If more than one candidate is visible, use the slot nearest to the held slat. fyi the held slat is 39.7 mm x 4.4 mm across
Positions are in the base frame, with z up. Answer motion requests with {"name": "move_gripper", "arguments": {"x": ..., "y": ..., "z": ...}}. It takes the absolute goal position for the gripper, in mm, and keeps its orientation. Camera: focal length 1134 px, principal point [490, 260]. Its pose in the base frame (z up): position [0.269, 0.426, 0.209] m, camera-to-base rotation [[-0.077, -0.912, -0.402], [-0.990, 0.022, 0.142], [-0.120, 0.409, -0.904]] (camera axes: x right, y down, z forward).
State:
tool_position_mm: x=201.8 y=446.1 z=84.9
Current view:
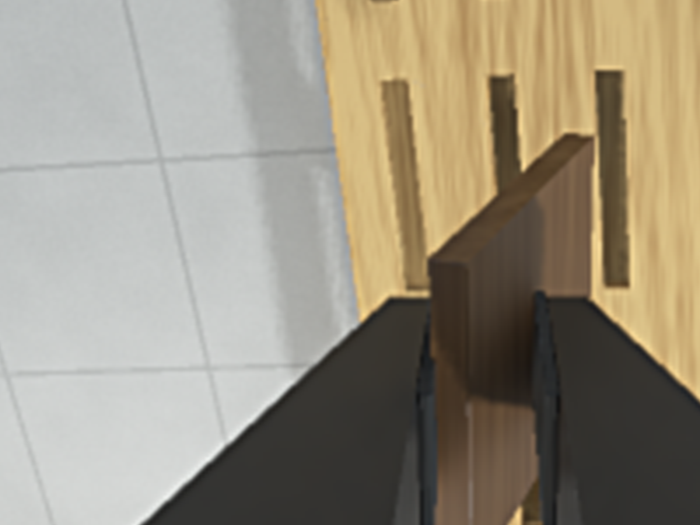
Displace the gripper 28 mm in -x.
{"name": "move_gripper", "arguments": {"x": 173.8, "y": 446.1, "z": 84.9}}
